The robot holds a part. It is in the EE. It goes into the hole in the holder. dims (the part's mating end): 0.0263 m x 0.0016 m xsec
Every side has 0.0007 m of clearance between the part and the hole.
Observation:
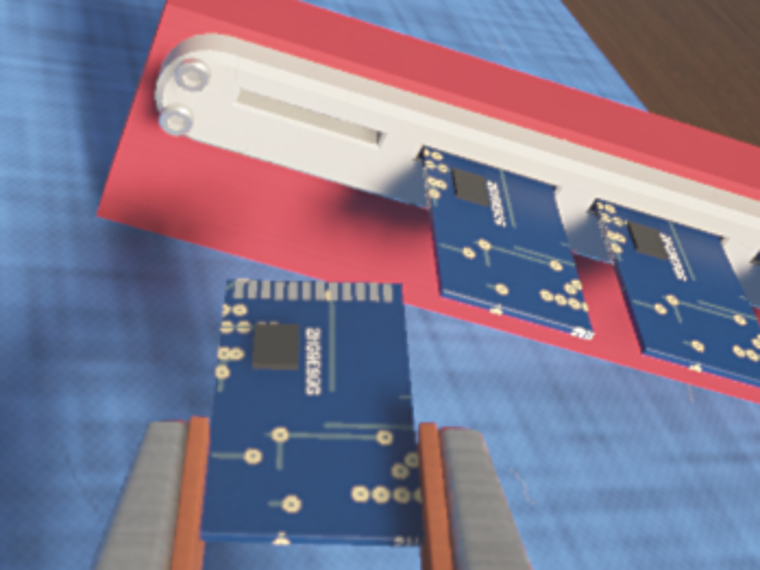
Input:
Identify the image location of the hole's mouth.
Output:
(309, 119)
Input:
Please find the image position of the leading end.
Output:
(314, 284)
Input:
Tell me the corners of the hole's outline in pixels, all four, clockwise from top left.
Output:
(240, 90), (383, 134), (377, 147), (235, 104)
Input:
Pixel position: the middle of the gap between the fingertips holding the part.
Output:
(312, 446)
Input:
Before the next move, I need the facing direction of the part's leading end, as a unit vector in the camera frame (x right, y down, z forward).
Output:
[0.04, -0.52, 0.86]
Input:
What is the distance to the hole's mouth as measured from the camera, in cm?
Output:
19.8 cm
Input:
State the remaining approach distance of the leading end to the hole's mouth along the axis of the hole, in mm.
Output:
41.8 mm
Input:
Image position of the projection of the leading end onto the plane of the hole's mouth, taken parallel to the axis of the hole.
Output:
(316, 122)
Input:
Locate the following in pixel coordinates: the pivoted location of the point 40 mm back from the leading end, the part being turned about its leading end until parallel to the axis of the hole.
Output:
(311, 524)
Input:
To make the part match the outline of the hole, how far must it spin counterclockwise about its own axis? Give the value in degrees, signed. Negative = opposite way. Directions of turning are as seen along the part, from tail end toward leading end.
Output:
-19.5
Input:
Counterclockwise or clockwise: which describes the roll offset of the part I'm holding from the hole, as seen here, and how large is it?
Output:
Counterclockwise, 19.5°.
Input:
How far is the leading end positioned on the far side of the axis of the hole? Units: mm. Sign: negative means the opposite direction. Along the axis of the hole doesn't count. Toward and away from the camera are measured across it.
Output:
0.6
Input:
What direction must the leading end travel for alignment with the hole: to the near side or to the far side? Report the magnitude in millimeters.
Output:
Near side, 0.6 mm
